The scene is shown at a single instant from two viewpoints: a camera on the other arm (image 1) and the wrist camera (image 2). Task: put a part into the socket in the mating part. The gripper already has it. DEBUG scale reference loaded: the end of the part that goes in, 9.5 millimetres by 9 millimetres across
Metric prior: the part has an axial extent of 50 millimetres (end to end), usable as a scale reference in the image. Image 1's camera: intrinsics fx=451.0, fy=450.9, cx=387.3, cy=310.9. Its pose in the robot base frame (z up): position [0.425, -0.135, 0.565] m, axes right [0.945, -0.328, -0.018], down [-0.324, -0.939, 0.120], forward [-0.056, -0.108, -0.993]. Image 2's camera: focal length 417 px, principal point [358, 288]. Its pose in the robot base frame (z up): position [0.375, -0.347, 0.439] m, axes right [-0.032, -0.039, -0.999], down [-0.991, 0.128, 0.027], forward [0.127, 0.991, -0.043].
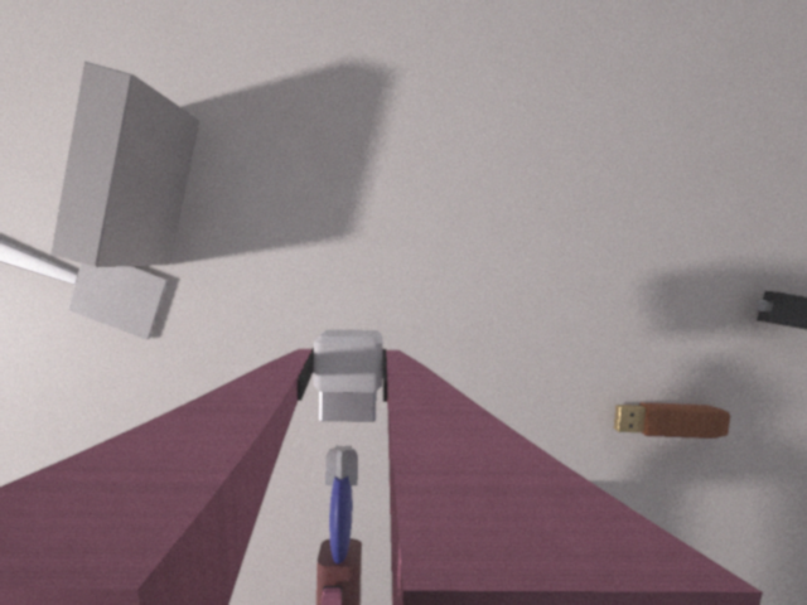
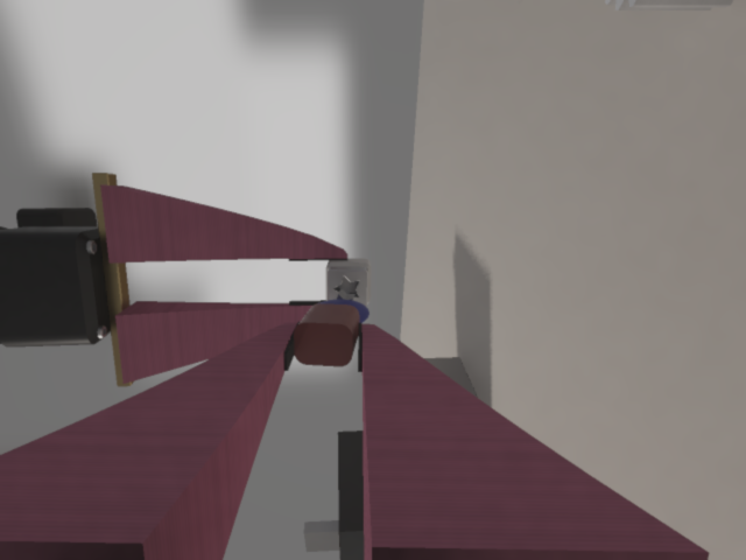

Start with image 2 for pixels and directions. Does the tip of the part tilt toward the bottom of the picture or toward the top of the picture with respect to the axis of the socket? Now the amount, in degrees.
0°
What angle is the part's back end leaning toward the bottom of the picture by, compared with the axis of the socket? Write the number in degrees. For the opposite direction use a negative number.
0
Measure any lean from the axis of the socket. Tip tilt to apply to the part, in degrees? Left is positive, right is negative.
+5°
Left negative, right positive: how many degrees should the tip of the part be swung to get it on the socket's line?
-5°
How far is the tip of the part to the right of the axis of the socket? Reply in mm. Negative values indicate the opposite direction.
-1
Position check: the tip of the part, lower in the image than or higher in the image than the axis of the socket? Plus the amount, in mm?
Lower, 2 mm
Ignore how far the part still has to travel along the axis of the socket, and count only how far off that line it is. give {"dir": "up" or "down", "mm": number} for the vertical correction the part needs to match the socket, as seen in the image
{"dir": "up", "mm": 2}
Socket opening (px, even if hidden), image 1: [349, 413]
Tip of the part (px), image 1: [342, 448]
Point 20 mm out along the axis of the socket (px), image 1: [348, 478]
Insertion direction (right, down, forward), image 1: [0.02, -1.00, -0.07]
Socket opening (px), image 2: [347, 289]
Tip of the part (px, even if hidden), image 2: [345, 299]
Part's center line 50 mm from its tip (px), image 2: [323, 344]
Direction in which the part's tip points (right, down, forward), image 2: [0.09, -0.22, 0.97]
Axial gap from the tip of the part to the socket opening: 10 mm
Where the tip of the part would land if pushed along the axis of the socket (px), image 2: [346, 293]
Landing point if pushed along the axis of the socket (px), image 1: [343, 413]
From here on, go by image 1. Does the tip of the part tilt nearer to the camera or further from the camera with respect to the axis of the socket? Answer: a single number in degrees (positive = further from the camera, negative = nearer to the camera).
5
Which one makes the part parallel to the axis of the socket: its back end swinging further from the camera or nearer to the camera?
Further
